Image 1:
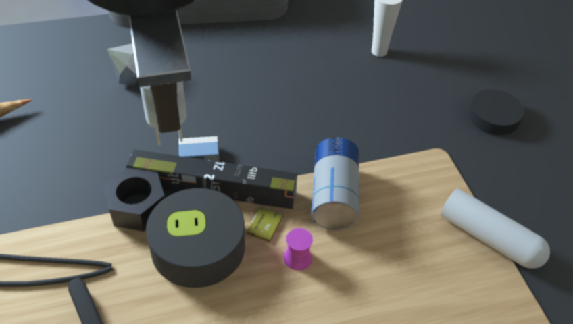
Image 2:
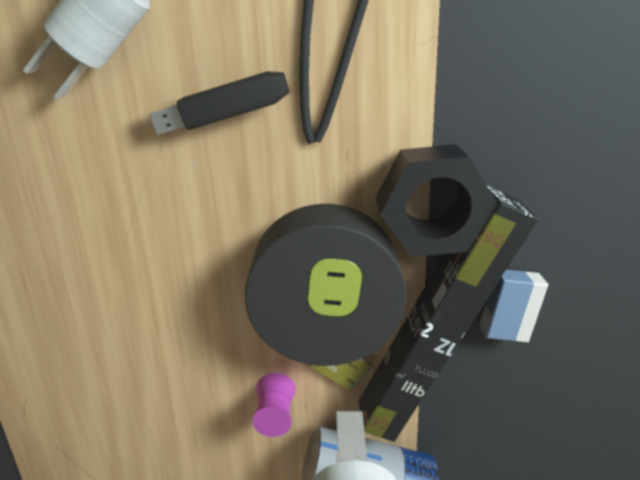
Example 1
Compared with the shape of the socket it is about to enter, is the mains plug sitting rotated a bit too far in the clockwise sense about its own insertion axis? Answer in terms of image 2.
No

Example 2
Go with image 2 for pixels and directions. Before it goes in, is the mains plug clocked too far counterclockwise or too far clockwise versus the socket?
counterclockwise

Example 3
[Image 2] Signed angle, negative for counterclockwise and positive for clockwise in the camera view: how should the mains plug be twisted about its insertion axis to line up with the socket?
6°

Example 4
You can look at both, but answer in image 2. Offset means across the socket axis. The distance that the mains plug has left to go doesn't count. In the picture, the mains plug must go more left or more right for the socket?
More left

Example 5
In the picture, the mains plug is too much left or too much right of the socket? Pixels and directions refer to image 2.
Too much right

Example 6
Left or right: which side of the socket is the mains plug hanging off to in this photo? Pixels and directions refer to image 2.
right

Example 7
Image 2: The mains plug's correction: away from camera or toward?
Away from the camera.

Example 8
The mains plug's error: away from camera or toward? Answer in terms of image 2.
Toward the camera.
